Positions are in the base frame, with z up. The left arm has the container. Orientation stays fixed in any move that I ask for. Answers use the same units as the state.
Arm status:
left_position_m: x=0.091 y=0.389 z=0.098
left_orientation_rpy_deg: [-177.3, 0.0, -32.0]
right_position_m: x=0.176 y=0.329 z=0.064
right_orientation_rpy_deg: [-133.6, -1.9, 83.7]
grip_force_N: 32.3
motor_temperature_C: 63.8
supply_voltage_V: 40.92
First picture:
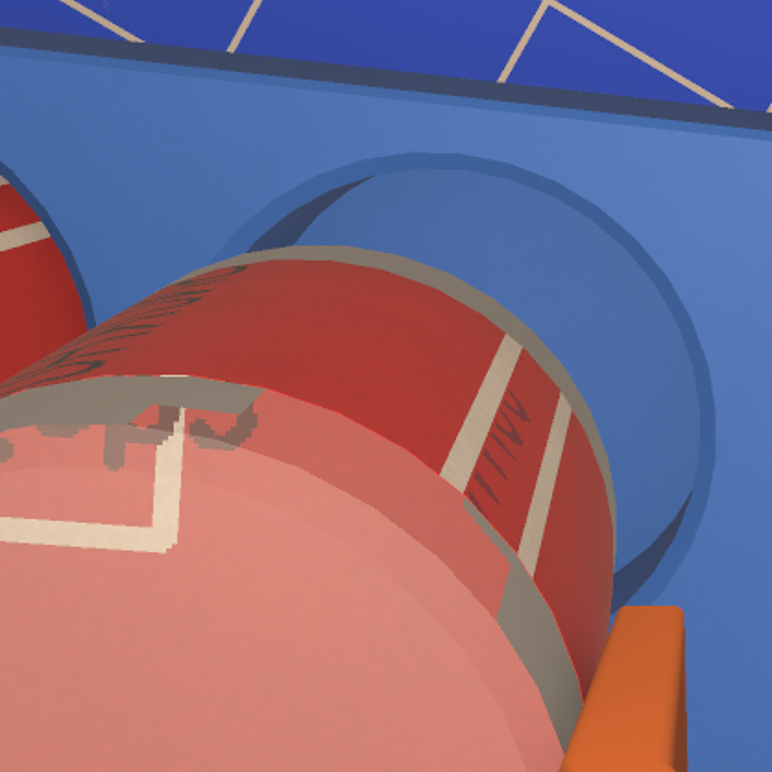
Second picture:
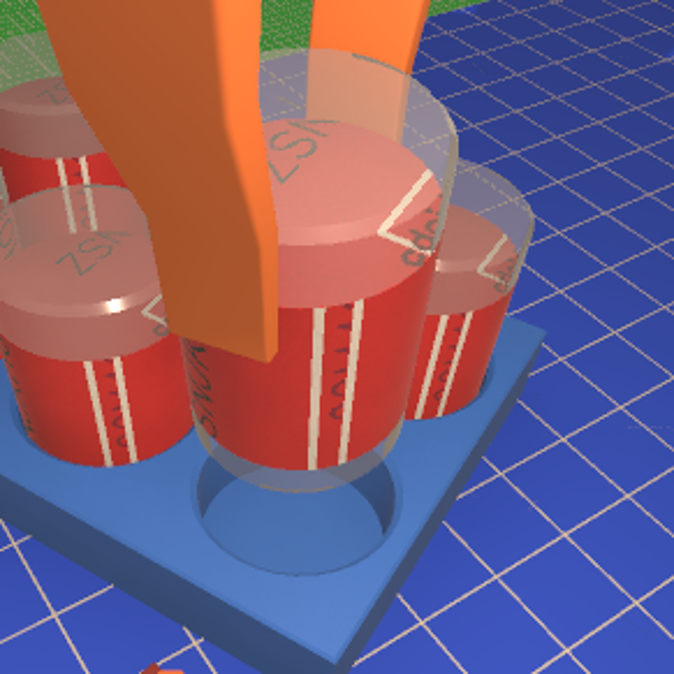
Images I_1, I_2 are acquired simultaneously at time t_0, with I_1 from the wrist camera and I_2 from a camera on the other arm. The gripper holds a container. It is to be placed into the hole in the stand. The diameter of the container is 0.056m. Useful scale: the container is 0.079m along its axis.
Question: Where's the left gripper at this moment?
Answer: x=0.091 y=0.389 z=0.098
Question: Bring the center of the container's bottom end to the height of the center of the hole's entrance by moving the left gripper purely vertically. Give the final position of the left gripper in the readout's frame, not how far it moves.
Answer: x=0.091 y=0.389 z=0.073
